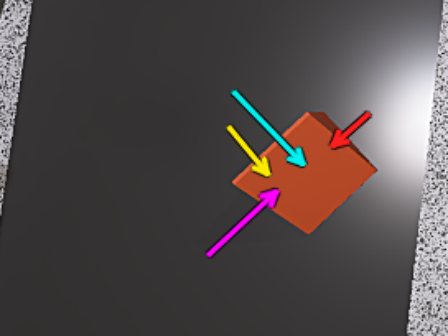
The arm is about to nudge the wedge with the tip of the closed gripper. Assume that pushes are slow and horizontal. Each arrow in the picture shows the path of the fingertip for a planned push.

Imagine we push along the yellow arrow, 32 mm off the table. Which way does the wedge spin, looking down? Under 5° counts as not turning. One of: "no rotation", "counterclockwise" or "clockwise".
counterclockwise
